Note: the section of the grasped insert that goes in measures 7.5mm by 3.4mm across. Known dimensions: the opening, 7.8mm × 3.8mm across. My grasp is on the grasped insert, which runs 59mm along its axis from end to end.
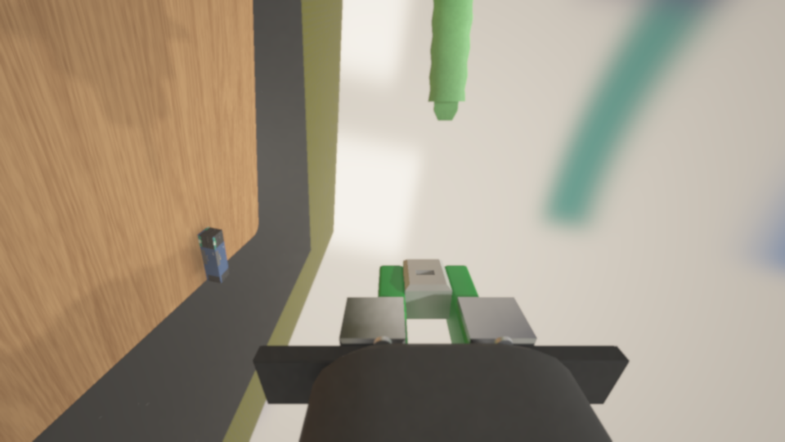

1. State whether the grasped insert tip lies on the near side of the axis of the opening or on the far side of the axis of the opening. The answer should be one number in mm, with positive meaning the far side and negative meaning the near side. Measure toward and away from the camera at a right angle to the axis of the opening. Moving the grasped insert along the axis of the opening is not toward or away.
-3

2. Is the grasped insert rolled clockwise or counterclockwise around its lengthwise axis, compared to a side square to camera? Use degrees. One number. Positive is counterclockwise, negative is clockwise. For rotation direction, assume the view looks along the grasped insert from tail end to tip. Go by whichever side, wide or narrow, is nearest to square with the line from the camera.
-2
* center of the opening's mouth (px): (425, 272)
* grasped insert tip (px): (445, 120)
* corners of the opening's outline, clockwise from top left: (415, 269), (433, 269), (435, 275), (416, 275)
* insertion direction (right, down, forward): [0.00, 0.91, 0.40]
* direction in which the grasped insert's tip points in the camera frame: [0.01, 0.92, 0.39]
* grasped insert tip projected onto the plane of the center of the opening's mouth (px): (433, 277)
